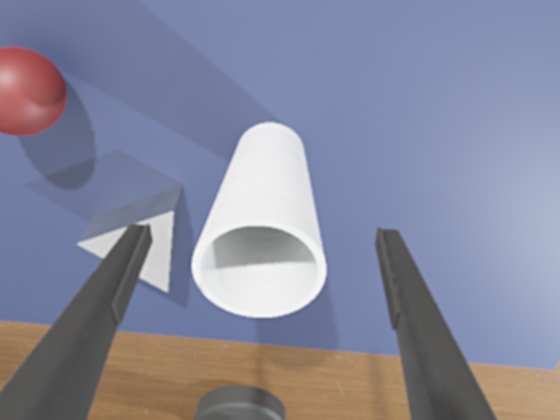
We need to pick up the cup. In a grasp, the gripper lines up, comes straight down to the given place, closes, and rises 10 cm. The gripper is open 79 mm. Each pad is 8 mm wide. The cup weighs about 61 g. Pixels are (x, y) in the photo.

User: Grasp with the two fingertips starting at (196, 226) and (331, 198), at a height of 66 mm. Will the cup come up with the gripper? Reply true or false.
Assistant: true
